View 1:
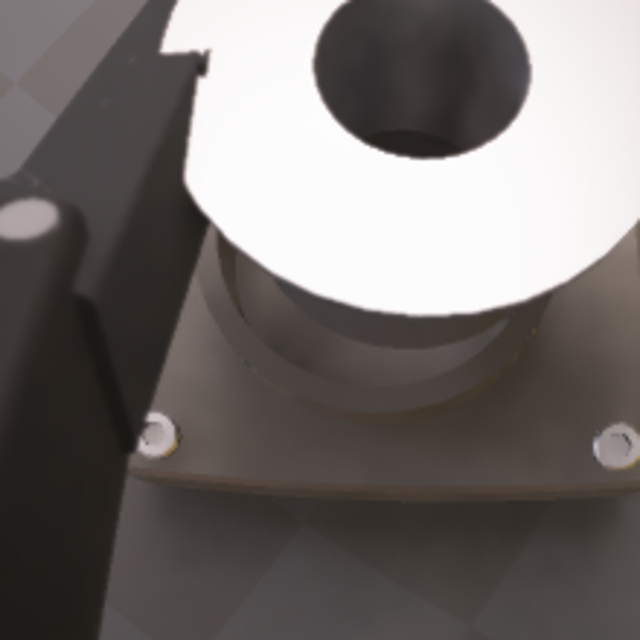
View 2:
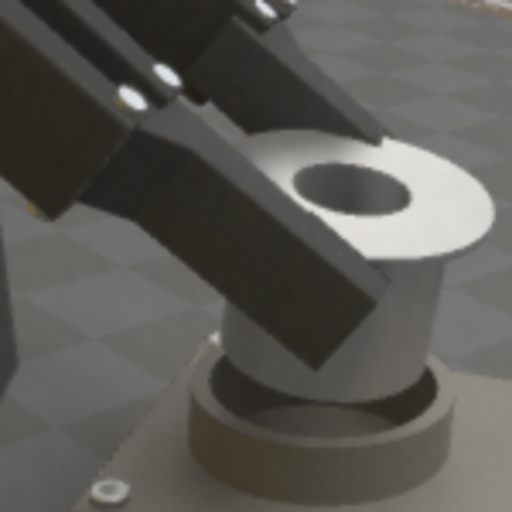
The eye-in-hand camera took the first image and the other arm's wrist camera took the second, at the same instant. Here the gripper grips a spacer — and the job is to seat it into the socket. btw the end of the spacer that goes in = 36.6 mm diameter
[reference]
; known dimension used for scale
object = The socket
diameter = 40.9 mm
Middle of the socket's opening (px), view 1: x=376, y=230
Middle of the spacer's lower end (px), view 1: x=405, y=204
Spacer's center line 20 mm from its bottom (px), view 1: x=415, y=119
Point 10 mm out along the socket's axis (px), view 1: x=374, y=203
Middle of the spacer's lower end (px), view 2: x=324, y=344
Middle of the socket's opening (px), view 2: x=324, y=381
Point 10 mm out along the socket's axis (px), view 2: x=328, y=329
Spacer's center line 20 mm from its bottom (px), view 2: x=342, y=242
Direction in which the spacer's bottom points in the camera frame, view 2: [-0.19, 0.94, 0.29]
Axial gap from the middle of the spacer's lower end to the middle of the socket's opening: 8.9 mm
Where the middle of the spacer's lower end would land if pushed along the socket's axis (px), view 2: x=321, y=390
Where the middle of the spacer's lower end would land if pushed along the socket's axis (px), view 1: x=405, y=228

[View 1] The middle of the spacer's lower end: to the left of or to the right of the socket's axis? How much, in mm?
3.7 mm right

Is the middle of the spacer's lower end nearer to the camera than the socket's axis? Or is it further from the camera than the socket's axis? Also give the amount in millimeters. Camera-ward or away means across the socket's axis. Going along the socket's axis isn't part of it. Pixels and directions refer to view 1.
0.1 mm further

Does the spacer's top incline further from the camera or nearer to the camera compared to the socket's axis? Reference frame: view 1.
Further

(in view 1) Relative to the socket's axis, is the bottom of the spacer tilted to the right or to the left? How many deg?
3° left

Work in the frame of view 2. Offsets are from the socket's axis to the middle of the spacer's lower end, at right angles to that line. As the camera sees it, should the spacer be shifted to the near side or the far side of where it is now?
the far side

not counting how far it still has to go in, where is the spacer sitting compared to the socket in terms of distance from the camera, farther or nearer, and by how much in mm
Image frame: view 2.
nearer, 3.7 mm
